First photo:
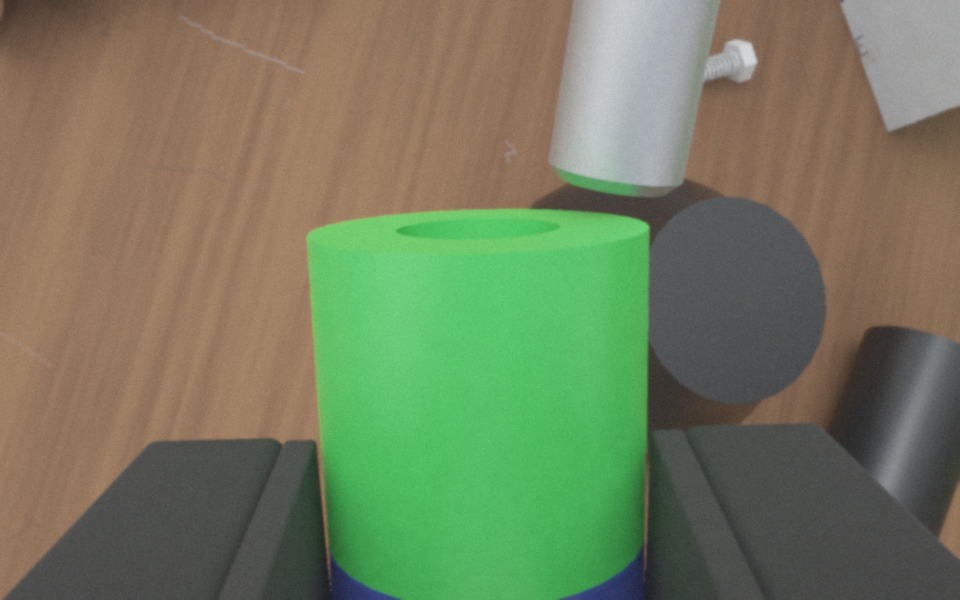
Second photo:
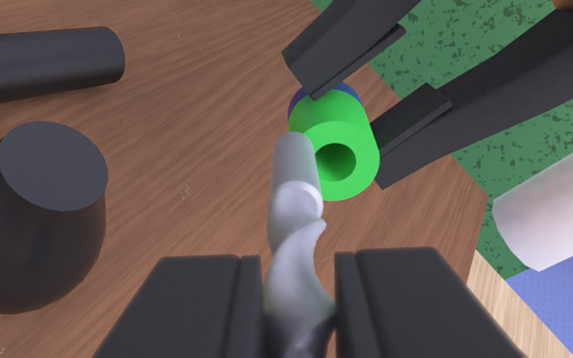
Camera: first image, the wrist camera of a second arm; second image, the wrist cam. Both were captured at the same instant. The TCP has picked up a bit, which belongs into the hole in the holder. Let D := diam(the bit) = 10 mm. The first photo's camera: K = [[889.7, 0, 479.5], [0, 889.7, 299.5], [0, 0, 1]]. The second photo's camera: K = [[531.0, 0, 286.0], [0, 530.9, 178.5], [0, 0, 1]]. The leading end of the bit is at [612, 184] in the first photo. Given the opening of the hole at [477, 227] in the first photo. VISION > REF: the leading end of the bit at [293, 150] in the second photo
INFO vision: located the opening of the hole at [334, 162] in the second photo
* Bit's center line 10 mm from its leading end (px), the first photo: [637, 46]
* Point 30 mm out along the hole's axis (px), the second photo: [347, 231]
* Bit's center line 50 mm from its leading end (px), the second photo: [297, 238]
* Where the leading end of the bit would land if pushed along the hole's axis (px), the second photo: [293, 146]
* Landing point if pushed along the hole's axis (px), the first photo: [612, 214]

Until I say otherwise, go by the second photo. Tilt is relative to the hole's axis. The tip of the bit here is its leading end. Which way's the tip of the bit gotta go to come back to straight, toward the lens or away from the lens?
Toward

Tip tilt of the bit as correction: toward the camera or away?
As correction, the tip should be tilted 11° toward the camera.

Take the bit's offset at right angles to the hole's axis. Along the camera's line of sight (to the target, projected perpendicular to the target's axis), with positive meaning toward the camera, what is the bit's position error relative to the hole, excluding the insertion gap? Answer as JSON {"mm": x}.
{"mm": 6.2}

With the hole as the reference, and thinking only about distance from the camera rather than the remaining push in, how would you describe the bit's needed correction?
Further from the camera

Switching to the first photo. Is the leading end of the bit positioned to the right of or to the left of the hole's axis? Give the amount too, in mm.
Right, 9.7 mm
